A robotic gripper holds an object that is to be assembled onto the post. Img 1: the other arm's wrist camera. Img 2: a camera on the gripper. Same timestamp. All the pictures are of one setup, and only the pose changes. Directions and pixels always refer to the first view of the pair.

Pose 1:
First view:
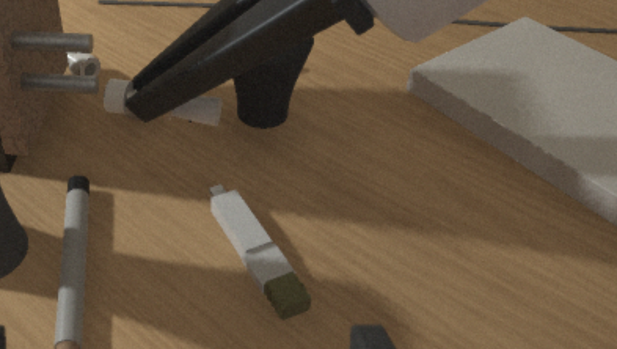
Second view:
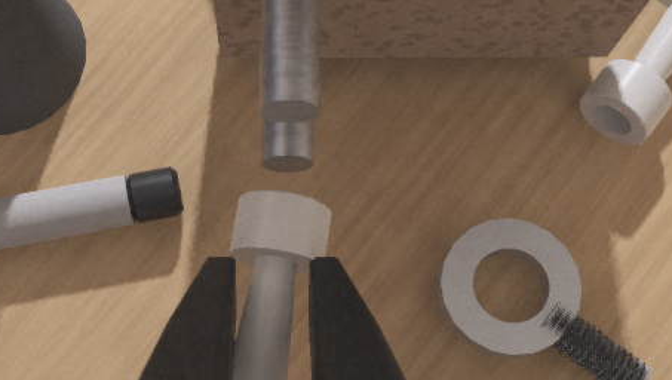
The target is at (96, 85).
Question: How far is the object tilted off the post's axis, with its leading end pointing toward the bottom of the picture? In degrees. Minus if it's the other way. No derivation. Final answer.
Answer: -6
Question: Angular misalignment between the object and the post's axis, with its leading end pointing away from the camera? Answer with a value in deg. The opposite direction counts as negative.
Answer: 7

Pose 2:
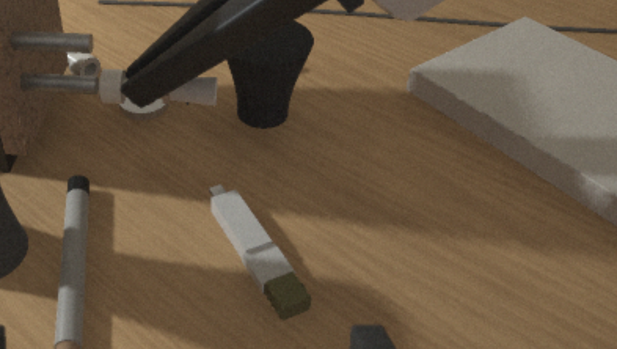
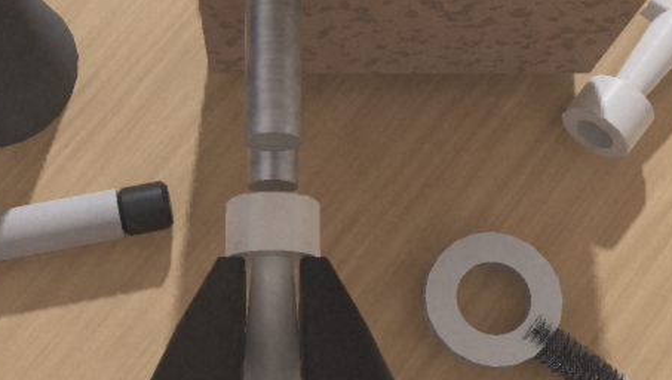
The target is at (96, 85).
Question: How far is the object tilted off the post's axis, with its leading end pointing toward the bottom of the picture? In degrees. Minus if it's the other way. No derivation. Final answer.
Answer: 0
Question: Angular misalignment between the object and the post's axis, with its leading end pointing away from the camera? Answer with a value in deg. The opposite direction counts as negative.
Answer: 0

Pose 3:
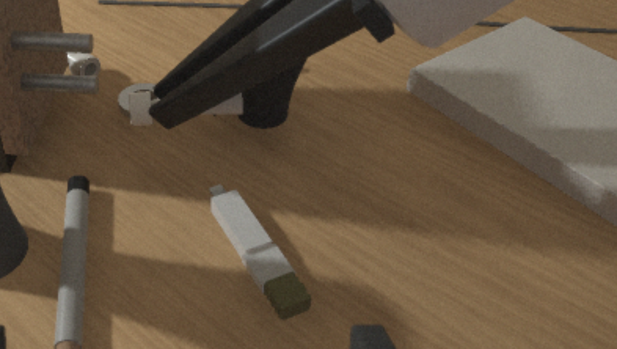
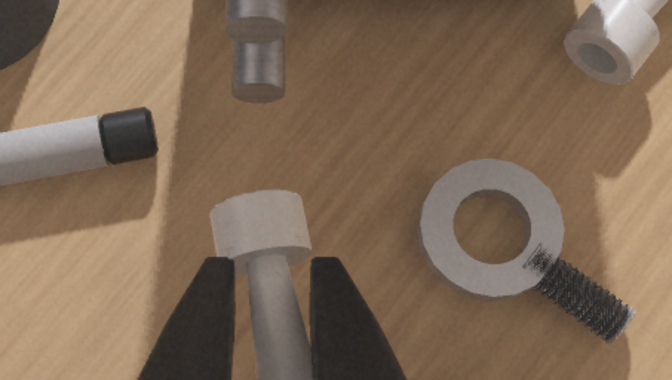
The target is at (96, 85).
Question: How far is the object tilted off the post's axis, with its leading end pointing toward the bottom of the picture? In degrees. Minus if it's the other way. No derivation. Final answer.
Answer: 8
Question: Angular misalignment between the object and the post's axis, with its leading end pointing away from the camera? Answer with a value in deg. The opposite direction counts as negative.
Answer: -7

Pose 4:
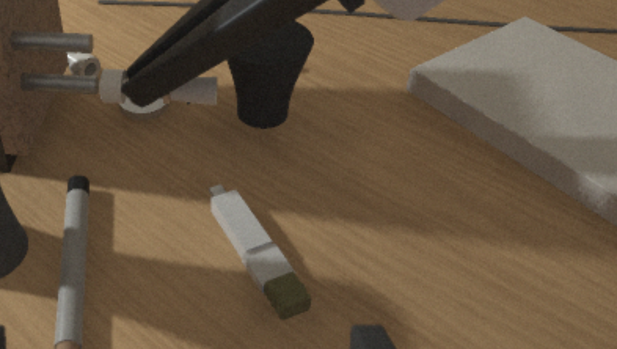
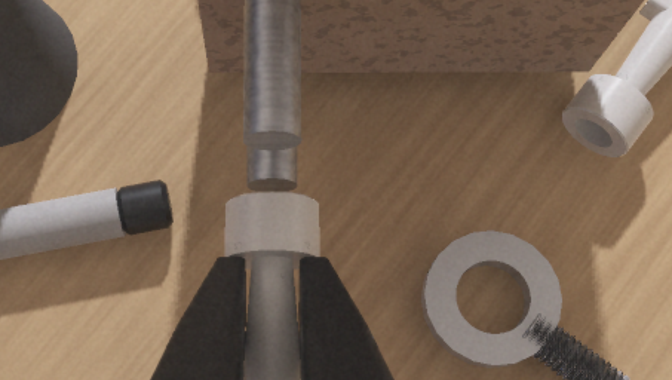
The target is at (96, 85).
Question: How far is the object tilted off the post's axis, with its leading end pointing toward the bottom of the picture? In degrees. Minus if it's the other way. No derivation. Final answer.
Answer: 0
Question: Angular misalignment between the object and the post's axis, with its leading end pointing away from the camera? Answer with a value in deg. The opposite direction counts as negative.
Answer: 0
